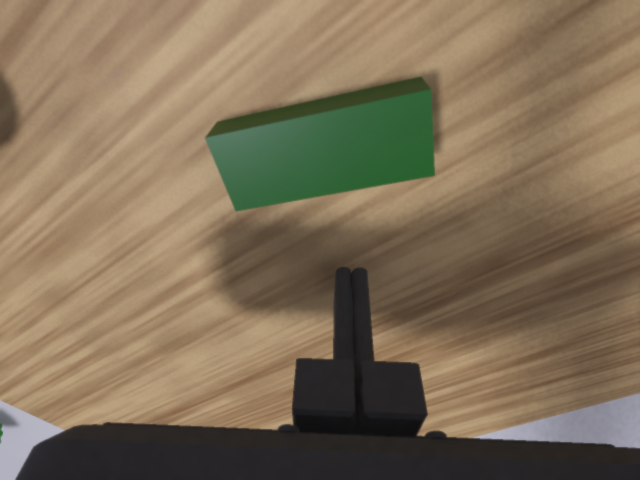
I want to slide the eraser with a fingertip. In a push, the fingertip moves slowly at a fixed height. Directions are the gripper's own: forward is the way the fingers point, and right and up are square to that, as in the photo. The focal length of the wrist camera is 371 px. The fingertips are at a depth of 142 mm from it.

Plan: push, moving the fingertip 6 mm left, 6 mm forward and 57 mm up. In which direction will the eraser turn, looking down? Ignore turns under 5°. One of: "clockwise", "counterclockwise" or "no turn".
counterclockwise

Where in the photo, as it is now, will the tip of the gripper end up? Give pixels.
(341, 143)

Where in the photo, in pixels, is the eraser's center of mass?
(323, 148)

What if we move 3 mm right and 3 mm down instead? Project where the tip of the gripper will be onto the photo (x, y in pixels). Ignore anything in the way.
(357, 290)
